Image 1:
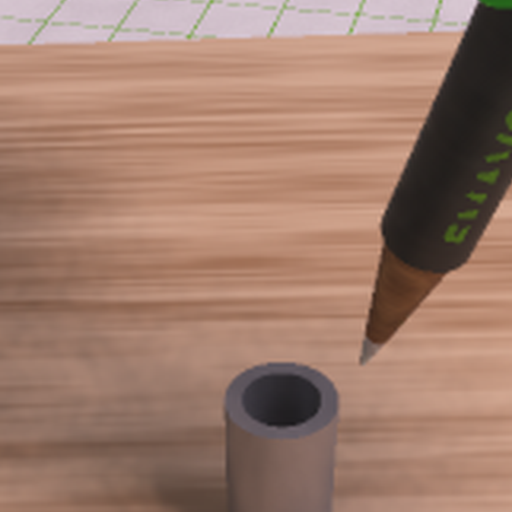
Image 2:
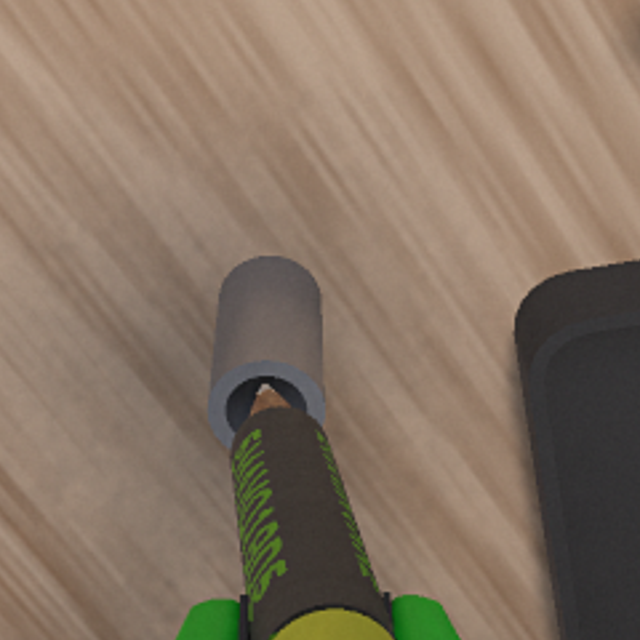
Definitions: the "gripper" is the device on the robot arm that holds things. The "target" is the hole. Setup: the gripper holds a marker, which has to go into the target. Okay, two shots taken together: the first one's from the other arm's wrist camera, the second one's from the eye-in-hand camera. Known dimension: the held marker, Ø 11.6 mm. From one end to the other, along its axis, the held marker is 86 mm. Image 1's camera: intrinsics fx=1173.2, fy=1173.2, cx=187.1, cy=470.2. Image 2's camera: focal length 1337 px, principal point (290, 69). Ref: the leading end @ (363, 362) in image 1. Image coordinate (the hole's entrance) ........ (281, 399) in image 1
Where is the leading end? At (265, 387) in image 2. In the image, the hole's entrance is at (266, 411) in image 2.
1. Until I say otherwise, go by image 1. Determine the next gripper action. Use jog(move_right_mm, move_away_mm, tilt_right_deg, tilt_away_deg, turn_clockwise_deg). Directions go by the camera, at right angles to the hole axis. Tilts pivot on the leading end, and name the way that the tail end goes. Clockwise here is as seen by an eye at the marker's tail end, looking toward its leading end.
jog(-11.5, 6.1, -13, 13, 0)

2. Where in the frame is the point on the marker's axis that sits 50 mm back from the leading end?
(501, 86)

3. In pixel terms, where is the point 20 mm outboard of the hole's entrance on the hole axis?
(283, 294)

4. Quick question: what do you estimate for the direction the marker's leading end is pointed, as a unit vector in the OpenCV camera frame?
[-0.16, 0.49, 0.85]

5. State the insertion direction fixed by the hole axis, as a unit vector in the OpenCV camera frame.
[0.04, 0.69, 0.72]

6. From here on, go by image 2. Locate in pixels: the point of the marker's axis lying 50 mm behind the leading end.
(298, 536)

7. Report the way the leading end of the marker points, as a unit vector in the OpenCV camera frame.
[-0.08, -0.05, 0.99]

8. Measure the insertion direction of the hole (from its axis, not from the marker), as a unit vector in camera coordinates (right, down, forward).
[0.00, -0.35, 0.94]

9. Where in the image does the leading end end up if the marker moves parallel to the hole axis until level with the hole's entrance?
(266, 334)

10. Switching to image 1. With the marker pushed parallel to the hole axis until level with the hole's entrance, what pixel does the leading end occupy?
(357, 430)
